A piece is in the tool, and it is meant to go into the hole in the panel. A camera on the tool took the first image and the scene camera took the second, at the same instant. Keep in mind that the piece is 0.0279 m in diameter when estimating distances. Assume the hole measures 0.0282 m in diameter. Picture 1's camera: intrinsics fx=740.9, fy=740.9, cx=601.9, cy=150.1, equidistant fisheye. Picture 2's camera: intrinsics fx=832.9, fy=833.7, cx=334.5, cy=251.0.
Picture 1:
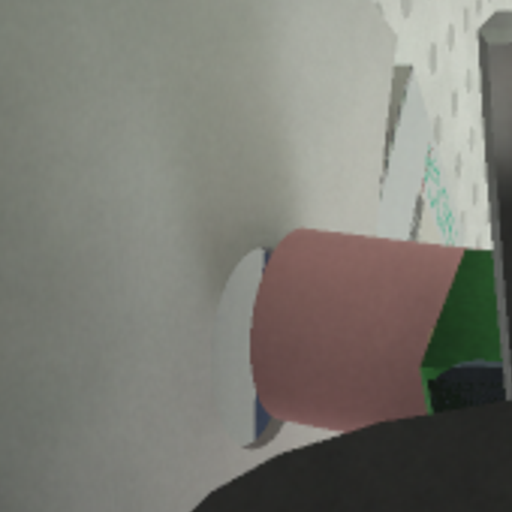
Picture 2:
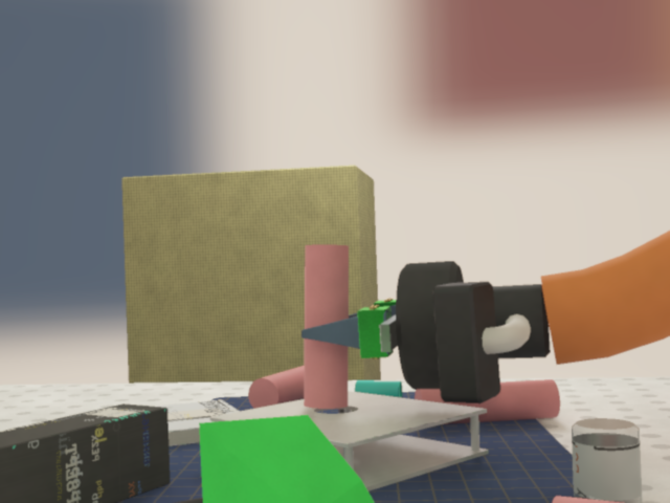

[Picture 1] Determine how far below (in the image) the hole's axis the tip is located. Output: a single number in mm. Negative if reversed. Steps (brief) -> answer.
Tip at (296, 324), hole at (262, 348)
Gap along the axis ≈ 2.6 mm
Pushed straight in, it lands at (280, 322)
Its miss has a component of 28.4 px toward the top of the picture
Scale that way ≈ 7.05 px/mm
Offset = 28.4 / 7.05 = 4.0 mm
Answer: -4.0
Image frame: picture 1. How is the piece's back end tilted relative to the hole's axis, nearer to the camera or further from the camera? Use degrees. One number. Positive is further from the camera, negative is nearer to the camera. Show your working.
If it were straight, the piece would be seen about 65° from end-on
It's seen about 65° from end-on
Its back end leans 65 - 65 = 0°
Answer: 0
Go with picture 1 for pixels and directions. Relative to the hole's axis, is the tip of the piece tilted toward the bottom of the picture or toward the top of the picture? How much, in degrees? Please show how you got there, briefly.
Tip at (296, 324)
10 mm back along its center line: (360, 335)
If it were straight, that would be at (360, 331)
The difference has a component of 3.8 px toward the bottom of the picture
At about 7.12 px/mm, that's 3.8 / 7.12 = 0.5 mm
Its back end leans asin(0.5 / 10) = 3° that way, so its tip points toward the top of the picture
Answer: up, 3°
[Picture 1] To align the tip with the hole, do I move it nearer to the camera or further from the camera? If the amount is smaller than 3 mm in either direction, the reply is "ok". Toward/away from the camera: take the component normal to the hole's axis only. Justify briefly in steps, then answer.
Picture 1: tip at (296, 324), hole at (262, 348)
Picture 2: tip at (325, 405), hole at (336, 409)
Let g be the gap along the axis, d the offset away from picture 1's camera, and s the offset downward in picture 1
s ≈ -4.0 mm
In picture 1 it looks 4.6 mm out along the axis: 0.89 g + 0.45 d + 0.01 s = 4.6
In picture 2 it looks -6.4 mm across the axis (right is positive): -0.64 d + 0.77 s = -6.4
Solving: g = 2.6 mm, d = 5.2 mm
Answer: nearer
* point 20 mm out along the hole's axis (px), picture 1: (398, 364)
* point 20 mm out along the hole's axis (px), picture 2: (335, 377)
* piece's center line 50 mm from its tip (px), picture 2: (326, 325)
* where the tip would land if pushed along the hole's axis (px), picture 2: (326, 409)
